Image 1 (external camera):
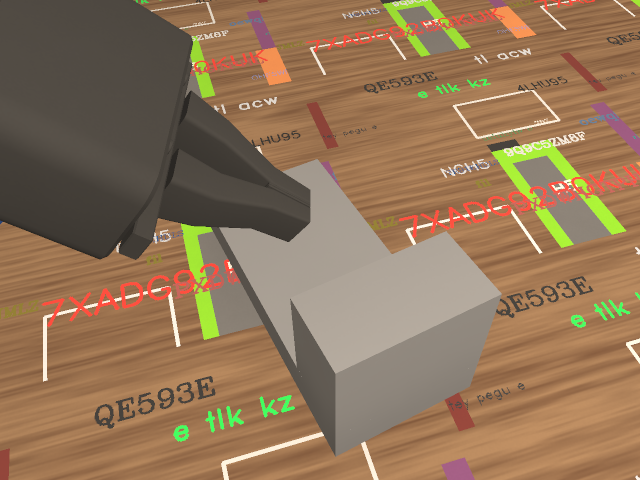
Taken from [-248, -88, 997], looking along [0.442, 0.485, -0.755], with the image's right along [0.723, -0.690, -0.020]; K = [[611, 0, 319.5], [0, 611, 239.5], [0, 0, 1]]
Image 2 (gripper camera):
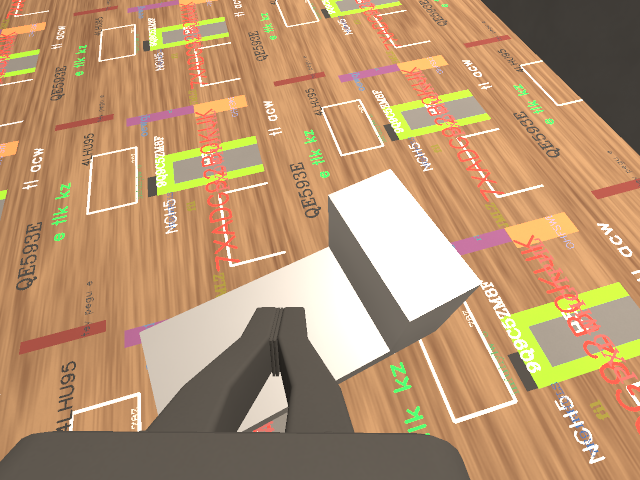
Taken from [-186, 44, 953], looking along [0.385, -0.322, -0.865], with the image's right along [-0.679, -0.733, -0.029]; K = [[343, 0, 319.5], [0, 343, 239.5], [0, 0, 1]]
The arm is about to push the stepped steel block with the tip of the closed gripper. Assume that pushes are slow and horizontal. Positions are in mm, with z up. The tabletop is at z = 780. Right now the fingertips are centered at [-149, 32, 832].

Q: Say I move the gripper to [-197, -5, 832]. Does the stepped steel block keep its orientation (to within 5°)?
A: Yes.
